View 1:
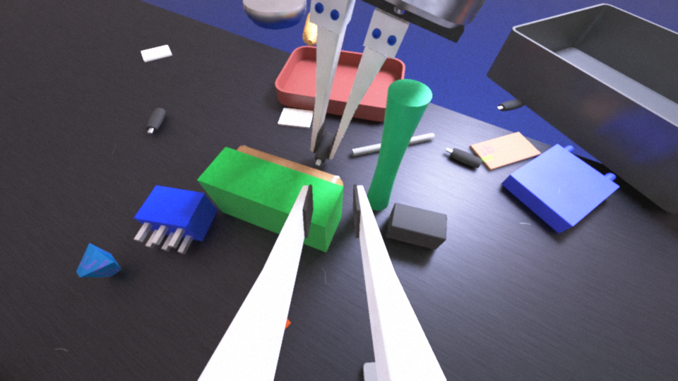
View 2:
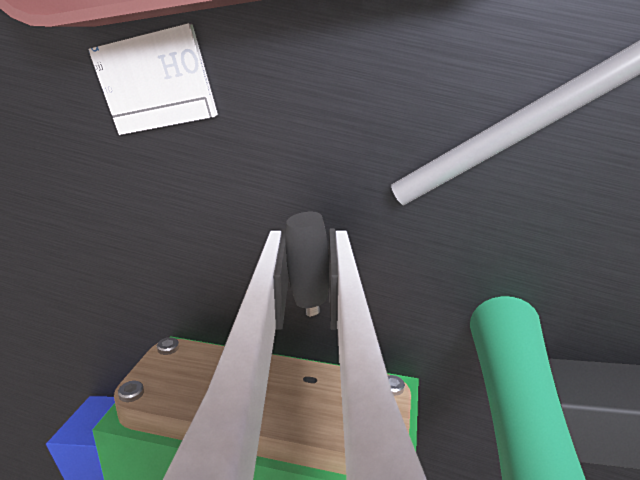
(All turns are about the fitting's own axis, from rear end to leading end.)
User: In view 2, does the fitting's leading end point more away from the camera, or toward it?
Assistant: away
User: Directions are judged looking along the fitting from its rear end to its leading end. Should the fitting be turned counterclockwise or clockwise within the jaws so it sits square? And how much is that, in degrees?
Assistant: clockwise, 23 deg
